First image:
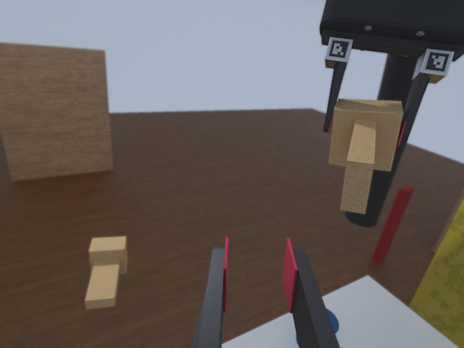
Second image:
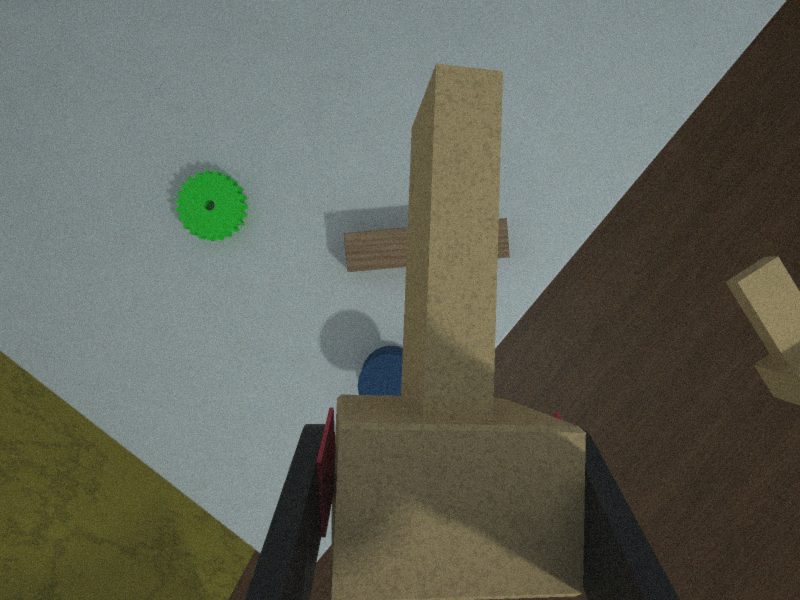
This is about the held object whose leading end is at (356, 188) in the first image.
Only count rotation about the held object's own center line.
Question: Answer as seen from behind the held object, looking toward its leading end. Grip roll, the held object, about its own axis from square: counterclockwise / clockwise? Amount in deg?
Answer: Clockwise, 7.9 degrees
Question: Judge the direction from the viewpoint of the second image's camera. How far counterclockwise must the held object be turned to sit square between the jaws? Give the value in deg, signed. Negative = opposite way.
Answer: 7.9
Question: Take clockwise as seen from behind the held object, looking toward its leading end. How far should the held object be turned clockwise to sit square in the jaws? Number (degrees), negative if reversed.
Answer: -7.9
